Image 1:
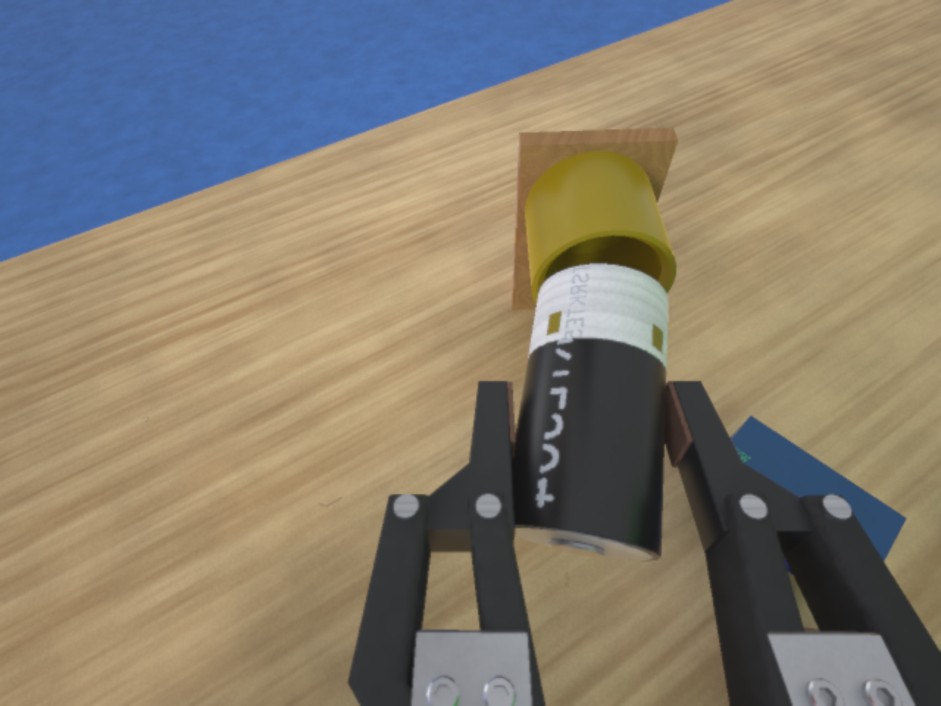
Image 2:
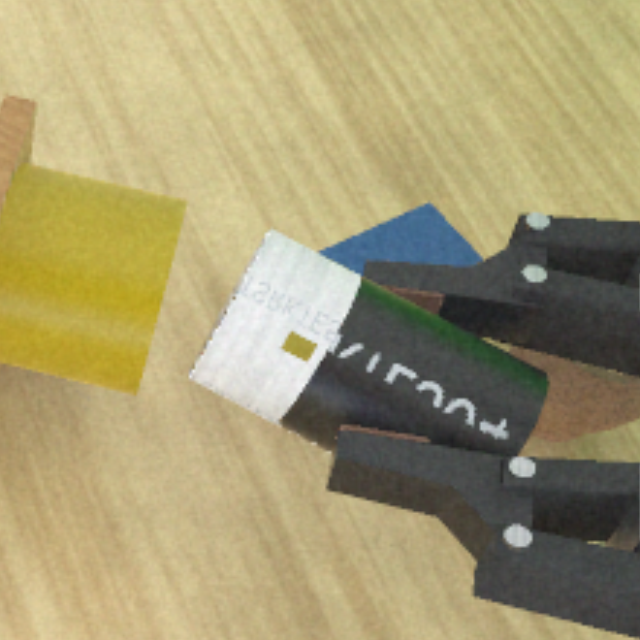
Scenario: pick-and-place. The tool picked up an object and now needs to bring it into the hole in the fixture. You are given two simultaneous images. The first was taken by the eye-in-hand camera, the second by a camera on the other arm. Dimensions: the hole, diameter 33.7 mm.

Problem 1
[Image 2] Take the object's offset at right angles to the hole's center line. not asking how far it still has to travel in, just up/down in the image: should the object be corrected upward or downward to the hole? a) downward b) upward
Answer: a

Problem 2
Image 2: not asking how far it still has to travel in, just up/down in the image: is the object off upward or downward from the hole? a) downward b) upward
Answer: b

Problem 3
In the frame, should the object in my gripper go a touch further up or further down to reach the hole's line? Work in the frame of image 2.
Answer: down

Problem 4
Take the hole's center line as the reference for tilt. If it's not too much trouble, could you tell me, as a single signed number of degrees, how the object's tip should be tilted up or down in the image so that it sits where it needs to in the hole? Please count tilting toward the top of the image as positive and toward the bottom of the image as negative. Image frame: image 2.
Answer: -14°

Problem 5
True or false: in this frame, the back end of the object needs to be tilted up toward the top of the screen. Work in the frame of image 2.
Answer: True

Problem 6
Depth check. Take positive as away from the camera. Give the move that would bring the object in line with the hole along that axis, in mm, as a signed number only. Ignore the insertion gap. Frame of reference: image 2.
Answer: +7.9

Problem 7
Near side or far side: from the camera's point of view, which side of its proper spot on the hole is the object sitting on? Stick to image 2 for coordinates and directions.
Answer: Near side
